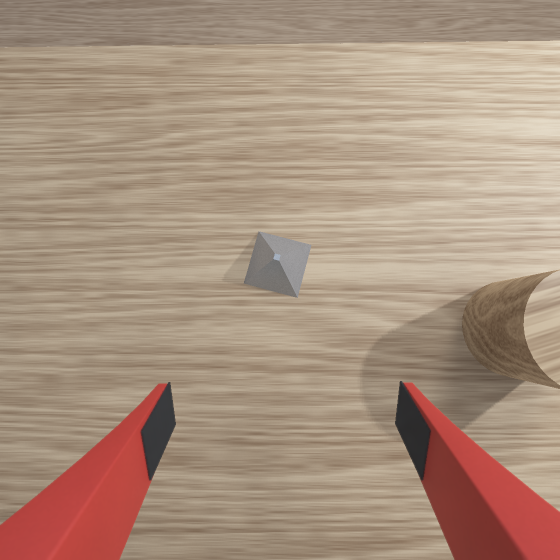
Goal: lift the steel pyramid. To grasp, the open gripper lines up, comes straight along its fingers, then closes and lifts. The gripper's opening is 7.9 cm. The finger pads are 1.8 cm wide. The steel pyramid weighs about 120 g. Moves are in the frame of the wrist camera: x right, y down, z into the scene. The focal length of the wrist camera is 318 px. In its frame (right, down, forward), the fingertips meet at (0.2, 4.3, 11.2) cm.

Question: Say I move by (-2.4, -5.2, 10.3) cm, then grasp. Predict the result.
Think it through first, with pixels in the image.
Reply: Open fingertips: (189, 267) and (305, 266)
Their height above the table: 1.8 cm
Way in: clear.
The fingers overlap it by 0.5 cm from their tips.
They meet a corner or a slope.
That's too steep for friction to hold.
Answer: It slips out of the fingers as they lift.

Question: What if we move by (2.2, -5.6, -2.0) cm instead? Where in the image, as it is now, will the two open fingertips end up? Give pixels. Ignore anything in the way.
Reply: (227, 236) and (498, 233)
